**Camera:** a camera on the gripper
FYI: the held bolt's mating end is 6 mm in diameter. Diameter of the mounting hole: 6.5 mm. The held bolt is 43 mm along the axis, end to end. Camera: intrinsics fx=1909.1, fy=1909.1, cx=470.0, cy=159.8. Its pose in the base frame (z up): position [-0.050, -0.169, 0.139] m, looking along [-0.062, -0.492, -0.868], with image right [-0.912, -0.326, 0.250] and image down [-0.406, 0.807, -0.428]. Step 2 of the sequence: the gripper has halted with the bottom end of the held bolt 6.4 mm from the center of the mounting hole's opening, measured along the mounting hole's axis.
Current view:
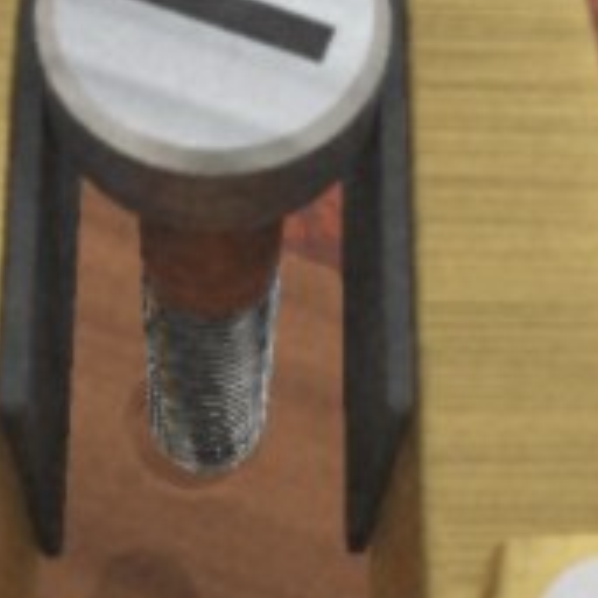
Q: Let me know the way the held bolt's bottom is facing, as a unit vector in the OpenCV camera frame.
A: [-0.13, 0.43, 0.89]
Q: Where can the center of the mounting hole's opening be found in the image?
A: (192, 429)
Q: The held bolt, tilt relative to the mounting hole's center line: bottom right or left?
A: Right
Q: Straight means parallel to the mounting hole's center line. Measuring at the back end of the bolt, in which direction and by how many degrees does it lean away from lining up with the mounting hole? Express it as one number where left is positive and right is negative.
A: +7°
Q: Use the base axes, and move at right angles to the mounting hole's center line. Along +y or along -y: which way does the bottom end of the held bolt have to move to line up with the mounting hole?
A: -y
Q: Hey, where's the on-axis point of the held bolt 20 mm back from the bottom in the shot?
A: (210, 276)
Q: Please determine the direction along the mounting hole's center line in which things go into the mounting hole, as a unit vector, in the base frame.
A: [0.00, 0.00, -1.00]
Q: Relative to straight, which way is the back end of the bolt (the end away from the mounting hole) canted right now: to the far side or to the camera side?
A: Camera side
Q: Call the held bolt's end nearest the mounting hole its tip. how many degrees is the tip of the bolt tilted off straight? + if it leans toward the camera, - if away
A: -3°
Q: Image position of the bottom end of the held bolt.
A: (208, 419)
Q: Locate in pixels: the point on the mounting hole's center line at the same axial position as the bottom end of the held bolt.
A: (207, 392)
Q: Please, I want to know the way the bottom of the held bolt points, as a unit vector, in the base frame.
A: [-0.11, -0.05, -0.99]
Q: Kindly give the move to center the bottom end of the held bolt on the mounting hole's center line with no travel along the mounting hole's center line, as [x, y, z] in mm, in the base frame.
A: [0.6, -1.4, 0.0]
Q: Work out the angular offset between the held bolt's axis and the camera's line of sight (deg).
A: 18
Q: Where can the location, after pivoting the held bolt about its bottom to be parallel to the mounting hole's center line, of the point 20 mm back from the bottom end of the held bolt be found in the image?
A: (268, 276)
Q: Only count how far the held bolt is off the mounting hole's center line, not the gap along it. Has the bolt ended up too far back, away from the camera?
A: No
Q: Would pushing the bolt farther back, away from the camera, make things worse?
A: No
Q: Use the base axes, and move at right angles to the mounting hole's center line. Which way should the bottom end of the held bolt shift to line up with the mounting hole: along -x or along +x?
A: +x
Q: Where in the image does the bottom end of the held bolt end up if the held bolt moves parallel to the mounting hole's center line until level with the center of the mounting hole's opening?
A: (192, 455)
